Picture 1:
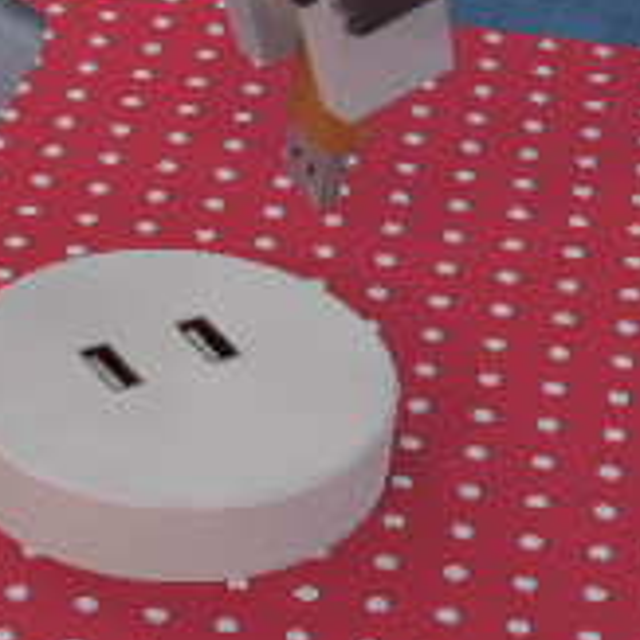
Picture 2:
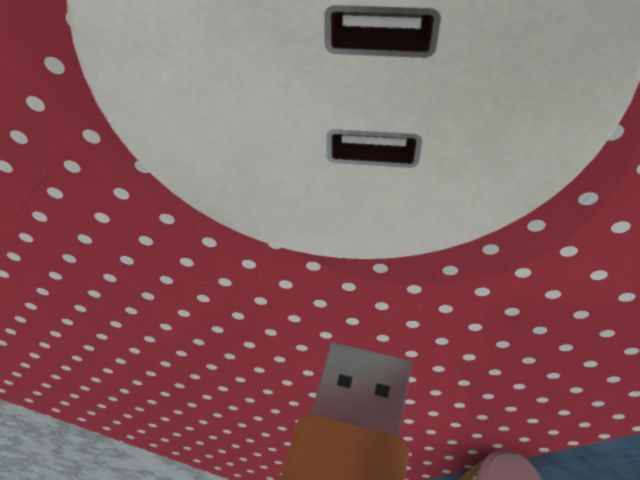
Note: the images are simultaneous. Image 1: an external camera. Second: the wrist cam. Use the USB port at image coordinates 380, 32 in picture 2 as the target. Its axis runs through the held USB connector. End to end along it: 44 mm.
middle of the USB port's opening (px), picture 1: (110,367)
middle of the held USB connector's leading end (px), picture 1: (310,185)
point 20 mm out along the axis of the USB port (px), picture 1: (117,267)
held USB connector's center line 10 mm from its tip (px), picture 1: (320,137)
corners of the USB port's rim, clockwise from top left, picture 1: (79,351), (105,344), (142,382), (116,390)
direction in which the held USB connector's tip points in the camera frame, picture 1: [-0.08, 0.66, 0.75]
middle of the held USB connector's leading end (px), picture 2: (370,357)
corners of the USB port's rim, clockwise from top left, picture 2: (330,11), (434,14), (429,52), (331,48)
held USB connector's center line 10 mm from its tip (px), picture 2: (355,421)
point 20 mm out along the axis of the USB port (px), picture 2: (371,135)
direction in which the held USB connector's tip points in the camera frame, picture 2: [0.26, -0.74, 0.62]
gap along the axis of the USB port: 24.5 mm
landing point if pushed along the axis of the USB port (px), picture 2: (378,232)
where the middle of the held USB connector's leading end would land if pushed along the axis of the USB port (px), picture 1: (296,307)

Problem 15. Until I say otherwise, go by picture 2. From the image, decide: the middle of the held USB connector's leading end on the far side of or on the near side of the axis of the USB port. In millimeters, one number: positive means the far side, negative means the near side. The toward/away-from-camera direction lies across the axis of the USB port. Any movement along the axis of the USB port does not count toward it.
38.1

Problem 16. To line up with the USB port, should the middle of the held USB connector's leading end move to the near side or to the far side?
near side

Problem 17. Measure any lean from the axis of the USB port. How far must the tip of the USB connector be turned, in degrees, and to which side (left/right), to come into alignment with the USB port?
7.9 degrees, left

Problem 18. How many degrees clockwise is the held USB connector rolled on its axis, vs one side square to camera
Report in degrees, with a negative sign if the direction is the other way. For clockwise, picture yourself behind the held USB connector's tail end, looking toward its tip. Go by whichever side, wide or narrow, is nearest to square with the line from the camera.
-1.7
